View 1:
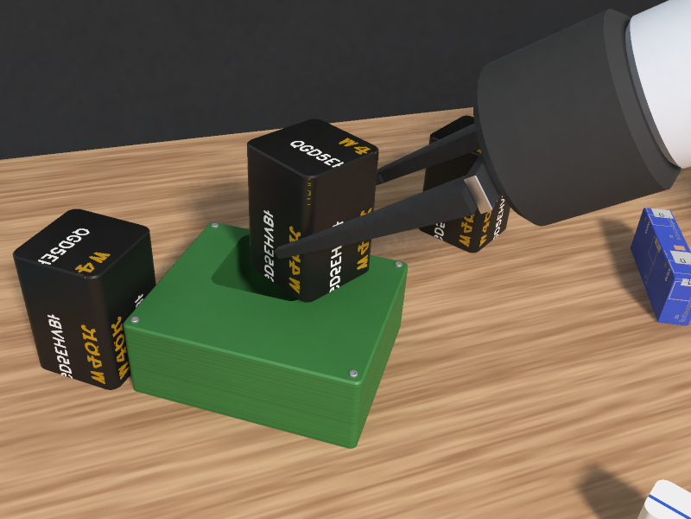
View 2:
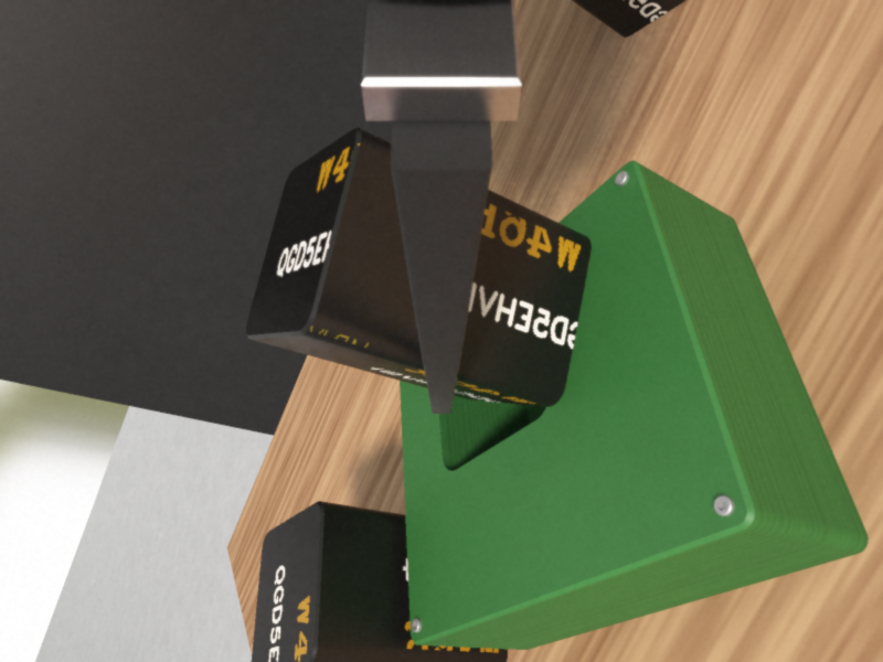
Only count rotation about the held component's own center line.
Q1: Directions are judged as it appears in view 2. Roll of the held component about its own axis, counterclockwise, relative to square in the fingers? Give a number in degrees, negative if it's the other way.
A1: -22
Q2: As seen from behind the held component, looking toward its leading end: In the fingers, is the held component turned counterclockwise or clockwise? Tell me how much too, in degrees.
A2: Clockwise, 22 degrees
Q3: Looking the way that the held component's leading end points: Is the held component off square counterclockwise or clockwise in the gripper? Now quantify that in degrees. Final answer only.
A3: Clockwise, 22 degrees
